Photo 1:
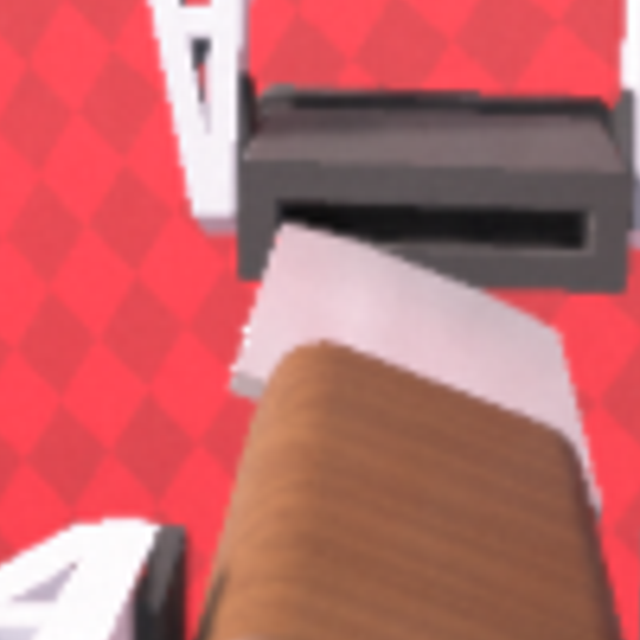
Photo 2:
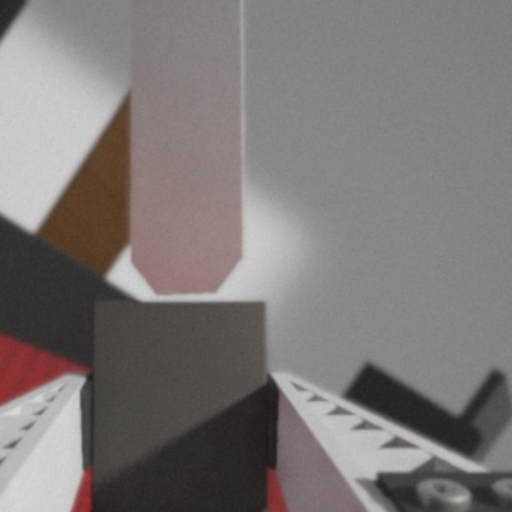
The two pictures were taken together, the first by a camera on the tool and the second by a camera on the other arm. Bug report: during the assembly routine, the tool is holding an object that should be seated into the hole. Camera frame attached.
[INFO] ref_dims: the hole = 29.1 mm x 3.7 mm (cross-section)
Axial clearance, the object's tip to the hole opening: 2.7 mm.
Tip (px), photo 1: (417, 271)
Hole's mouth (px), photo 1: (434, 227)
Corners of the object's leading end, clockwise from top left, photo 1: (349, 239), (489, 295), (486, 302), (346, 247)
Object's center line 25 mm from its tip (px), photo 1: (417, 319)
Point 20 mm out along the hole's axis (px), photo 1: (435, 261)
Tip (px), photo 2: (185, 294)
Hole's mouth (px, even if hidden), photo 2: (179, 304)
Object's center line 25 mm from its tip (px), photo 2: (185, 185)
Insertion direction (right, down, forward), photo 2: [0.00, 1.00, -0.06]
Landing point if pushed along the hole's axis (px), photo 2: (185, 306)
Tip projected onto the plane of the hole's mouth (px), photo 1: (417, 266)

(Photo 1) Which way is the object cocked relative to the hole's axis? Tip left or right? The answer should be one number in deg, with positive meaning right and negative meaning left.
0

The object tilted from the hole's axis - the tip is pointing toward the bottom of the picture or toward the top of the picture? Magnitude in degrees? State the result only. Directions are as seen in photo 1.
0 degrees

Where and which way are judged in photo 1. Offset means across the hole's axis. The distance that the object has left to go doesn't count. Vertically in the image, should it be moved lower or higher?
Higher

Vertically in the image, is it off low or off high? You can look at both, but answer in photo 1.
Low

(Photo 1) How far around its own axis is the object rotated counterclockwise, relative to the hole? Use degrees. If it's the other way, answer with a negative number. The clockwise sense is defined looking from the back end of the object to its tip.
-20

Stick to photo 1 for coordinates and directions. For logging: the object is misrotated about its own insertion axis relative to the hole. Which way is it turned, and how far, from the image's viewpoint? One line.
clockwise 20 degrees
